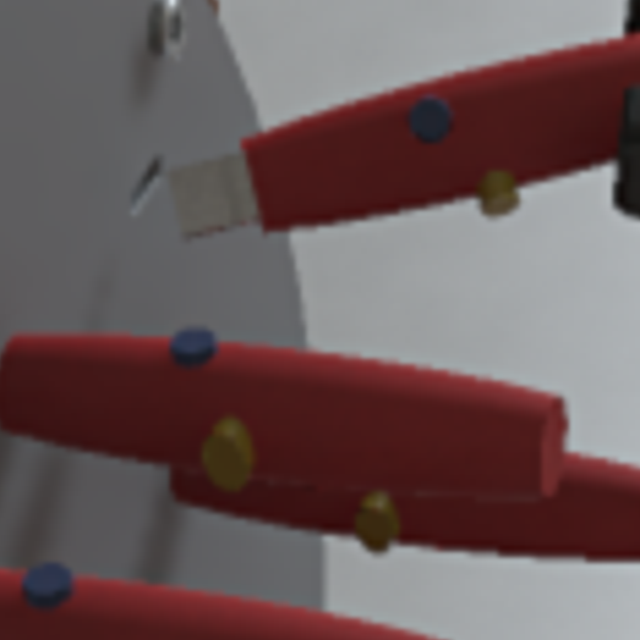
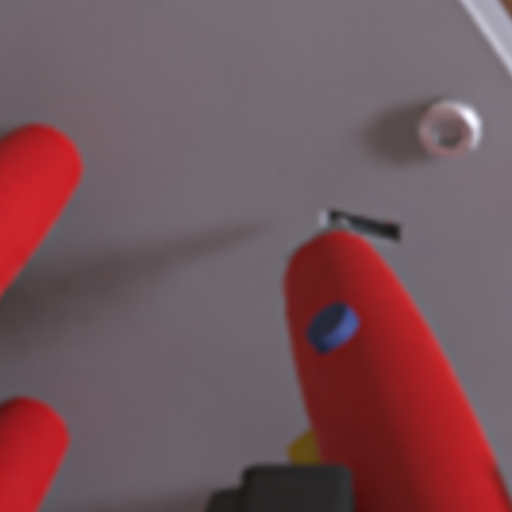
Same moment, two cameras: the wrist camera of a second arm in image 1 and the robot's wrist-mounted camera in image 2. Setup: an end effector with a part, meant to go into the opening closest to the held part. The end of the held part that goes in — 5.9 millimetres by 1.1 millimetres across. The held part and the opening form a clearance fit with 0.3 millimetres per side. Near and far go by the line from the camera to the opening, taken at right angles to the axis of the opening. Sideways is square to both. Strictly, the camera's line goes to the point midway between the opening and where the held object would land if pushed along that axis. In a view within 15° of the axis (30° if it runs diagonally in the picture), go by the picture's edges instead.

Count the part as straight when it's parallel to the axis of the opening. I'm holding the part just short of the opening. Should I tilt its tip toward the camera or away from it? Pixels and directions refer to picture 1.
Away from the camera.
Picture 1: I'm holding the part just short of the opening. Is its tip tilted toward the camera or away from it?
Toward the camera.
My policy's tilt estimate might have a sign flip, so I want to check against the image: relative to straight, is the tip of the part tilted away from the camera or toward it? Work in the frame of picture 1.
The tip is tilted toward the camera.
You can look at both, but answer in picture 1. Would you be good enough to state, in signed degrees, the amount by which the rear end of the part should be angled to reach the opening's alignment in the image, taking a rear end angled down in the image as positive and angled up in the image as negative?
+19°
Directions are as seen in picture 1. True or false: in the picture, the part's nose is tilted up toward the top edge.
False
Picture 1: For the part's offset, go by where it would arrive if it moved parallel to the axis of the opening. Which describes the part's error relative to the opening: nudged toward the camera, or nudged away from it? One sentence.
It's nudged toward the camera.
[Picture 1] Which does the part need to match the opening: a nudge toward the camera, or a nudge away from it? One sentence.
It needs a nudge away from the camera.
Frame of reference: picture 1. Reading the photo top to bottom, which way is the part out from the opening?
Toward the bottom
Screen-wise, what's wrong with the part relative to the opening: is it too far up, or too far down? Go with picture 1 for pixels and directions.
It's too far down on the screen.
